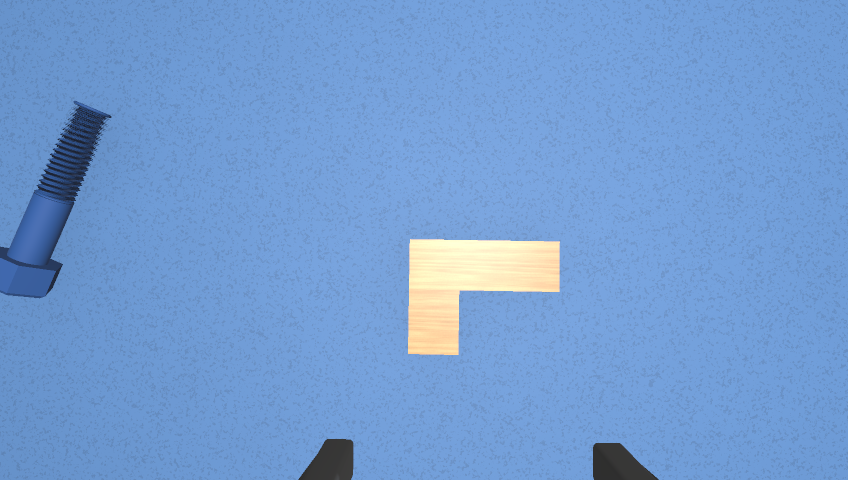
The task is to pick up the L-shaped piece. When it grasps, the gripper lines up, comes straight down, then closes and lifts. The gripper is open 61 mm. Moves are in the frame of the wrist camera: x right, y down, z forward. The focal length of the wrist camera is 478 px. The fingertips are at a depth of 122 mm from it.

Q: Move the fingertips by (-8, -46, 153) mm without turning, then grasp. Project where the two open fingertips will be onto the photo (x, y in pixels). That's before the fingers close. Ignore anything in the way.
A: (379, 257) and (485, 257)

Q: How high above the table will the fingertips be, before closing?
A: 11 mm

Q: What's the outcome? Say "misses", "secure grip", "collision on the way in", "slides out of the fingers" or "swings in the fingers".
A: collision on the way in
